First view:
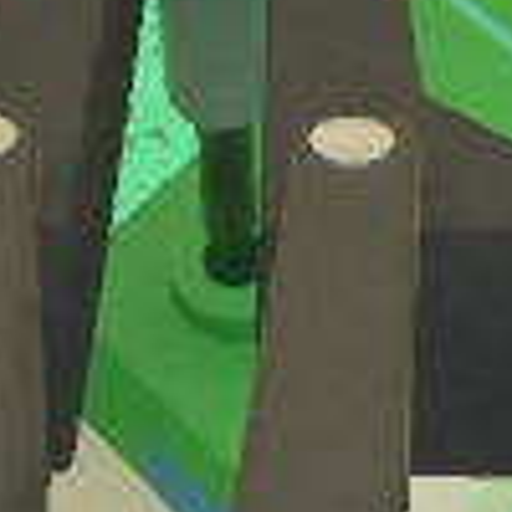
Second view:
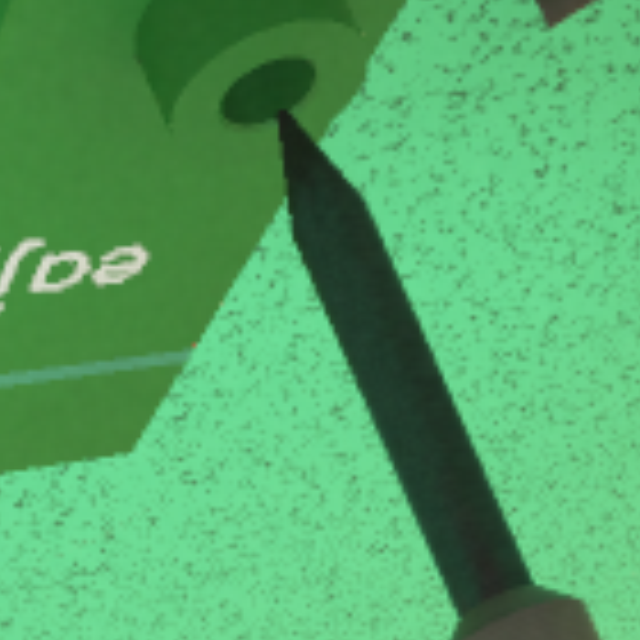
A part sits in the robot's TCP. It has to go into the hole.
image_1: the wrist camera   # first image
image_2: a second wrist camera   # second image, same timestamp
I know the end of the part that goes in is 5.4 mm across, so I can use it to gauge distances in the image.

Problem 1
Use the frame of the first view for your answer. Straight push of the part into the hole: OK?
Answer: Yes. It's lined up and straight, so slide it straight in.
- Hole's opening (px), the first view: (235, 256)
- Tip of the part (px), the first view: (231, 254)
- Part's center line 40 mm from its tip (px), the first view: (220, 70)
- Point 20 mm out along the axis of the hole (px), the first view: (230, 171)
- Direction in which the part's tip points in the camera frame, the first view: [-0.02, 0.58, 0.82]
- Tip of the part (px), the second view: (282, 113)
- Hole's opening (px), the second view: (270, 95)
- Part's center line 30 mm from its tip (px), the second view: (461, 521)
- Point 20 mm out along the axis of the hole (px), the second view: (388, 365)
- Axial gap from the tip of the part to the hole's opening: 0.0017 m
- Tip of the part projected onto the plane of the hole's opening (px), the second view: (272, 89)
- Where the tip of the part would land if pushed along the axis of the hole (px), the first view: (231, 261)
